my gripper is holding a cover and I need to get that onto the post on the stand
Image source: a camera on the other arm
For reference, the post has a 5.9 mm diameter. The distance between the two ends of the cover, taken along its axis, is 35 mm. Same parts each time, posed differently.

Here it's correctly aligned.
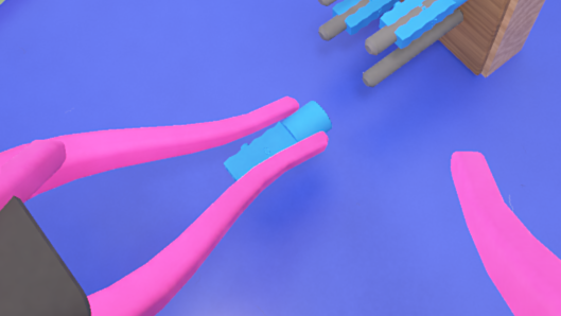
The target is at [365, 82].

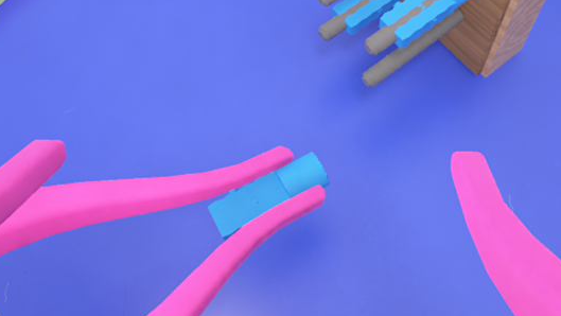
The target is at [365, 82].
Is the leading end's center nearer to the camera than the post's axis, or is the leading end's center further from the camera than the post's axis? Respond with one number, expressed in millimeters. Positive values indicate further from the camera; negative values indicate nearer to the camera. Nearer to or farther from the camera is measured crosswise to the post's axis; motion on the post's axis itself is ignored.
-9.9

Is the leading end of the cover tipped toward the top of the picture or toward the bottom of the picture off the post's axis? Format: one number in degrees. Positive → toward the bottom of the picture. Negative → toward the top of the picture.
+9

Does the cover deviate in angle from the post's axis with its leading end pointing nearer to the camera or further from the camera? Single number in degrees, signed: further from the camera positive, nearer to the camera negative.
-2
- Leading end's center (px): [320, 168]
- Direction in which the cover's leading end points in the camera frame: [0.86, -0.44, 0.25]

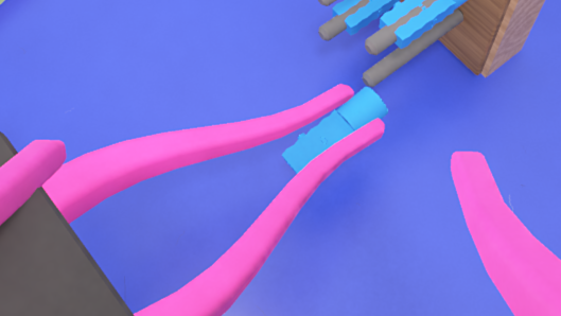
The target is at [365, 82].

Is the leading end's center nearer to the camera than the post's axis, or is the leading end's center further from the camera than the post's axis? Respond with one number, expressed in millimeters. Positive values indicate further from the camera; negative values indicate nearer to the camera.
-7.1

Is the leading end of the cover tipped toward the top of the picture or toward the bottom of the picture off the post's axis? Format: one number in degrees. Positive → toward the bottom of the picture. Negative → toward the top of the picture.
-3

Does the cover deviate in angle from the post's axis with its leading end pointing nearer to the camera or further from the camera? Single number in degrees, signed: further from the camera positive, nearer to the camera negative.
-6
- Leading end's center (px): [376, 99]
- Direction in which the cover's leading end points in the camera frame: [0.76, -0.61, 0.19]

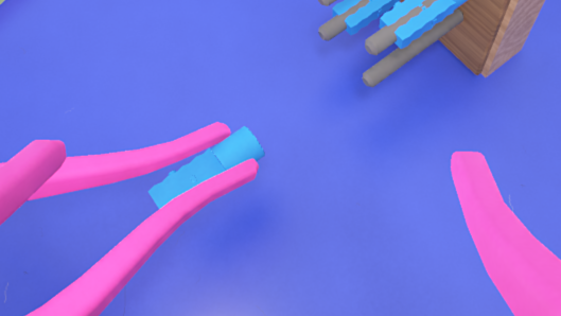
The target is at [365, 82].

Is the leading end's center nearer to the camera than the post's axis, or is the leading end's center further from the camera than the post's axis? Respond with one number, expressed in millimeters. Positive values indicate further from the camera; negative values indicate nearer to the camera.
-2.2

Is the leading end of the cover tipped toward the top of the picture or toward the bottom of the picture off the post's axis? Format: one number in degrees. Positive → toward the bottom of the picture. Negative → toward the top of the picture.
+1

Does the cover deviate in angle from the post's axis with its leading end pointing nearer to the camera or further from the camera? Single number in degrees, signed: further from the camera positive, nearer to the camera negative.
-2
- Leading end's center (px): [255, 140]
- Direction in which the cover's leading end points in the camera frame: [0.79, -0.55, 0.26]

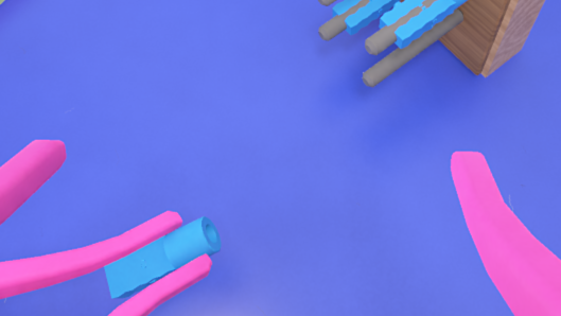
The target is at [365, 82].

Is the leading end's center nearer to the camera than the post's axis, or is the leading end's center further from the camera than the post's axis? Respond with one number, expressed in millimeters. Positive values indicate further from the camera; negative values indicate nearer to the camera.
-4.0

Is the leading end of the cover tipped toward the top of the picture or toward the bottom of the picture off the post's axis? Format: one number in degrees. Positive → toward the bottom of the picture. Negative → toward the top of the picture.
+10

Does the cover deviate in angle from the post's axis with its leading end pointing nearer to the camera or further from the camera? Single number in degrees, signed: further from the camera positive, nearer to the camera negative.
-24
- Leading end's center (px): [211, 233]
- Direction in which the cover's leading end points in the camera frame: [0.88, -0.45, -0.13]

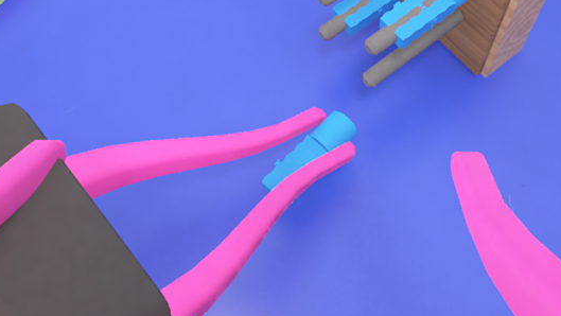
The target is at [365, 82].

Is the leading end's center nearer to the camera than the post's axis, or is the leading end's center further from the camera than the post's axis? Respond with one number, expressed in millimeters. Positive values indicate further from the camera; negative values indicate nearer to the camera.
+8.9

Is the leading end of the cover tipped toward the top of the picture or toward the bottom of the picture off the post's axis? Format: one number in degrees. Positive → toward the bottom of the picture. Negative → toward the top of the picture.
-8

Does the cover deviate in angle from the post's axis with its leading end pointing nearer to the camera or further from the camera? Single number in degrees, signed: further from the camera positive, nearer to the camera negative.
+3
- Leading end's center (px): [345, 122]
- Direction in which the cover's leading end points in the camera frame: [0.68, -0.65, 0.34]

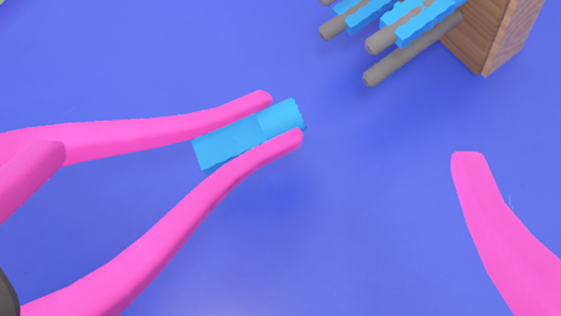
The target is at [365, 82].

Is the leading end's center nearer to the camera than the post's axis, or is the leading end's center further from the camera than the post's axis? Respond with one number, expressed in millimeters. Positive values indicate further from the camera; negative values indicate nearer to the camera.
-3.6

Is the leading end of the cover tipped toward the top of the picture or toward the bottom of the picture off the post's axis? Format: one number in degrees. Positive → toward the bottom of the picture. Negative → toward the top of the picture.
+12

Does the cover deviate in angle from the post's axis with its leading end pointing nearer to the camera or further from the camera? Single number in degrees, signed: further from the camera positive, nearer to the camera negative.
-13
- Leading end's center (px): [300, 112]
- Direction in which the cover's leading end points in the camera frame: [0.91, -0.40, 0.07]

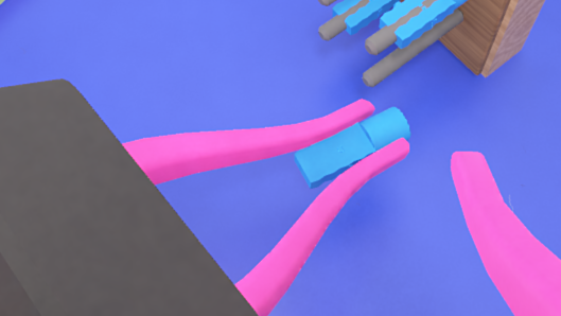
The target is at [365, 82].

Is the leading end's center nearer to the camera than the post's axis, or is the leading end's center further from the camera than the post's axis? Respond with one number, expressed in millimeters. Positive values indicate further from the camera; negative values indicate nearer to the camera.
-12.5

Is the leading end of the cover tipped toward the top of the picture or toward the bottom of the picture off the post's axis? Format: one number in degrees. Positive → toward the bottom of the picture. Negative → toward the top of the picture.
+11
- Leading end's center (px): [401, 122]
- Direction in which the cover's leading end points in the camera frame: [0.88, -0.40, 0.28]
